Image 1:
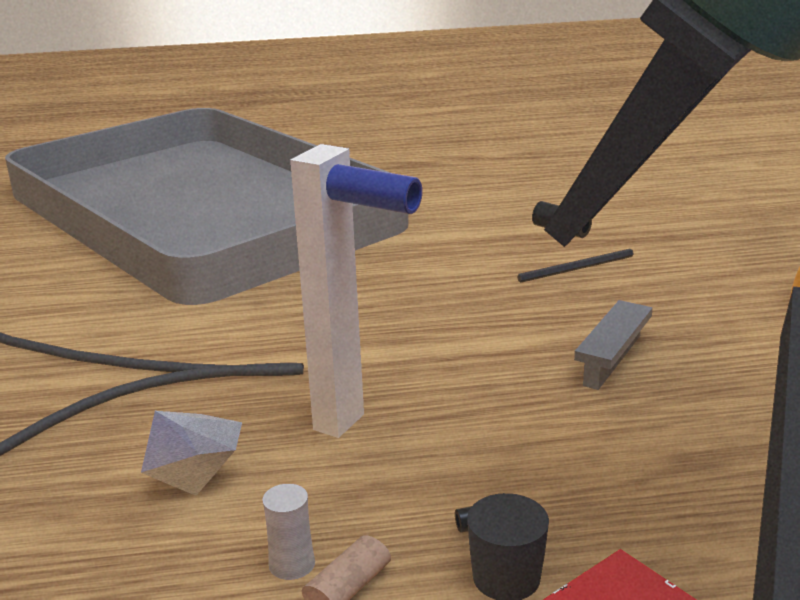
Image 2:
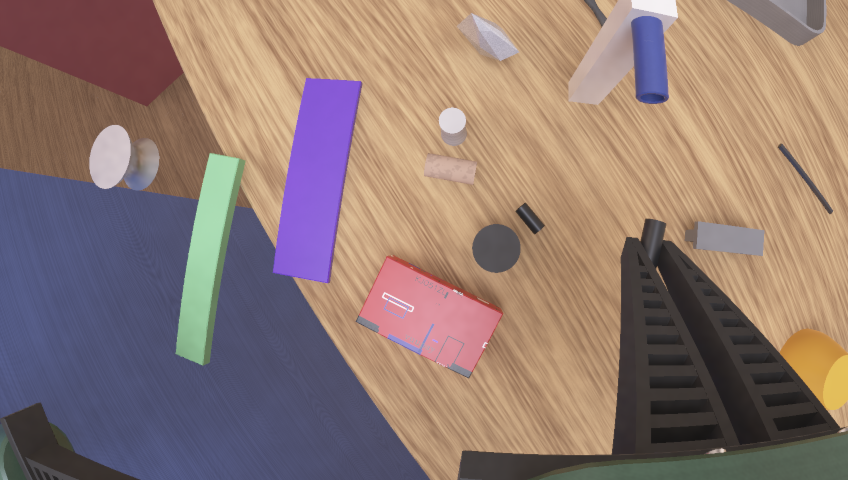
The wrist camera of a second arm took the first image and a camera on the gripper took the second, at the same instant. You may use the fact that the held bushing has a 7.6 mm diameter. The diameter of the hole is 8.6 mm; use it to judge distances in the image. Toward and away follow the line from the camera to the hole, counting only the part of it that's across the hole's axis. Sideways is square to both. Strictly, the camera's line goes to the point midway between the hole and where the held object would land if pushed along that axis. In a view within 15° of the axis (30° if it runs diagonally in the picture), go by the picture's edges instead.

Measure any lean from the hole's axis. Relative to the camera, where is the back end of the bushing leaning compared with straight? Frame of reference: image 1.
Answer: Toward the camera

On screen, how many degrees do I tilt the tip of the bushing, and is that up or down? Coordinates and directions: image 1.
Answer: 4.5°, down

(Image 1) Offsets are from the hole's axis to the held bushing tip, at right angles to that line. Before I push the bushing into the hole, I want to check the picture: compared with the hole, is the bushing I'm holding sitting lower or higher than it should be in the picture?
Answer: higher

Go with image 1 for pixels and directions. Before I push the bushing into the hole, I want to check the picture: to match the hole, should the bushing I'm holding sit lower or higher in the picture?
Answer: lower

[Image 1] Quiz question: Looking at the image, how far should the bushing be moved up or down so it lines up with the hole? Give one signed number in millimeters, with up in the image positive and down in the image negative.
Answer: -1.6 mm
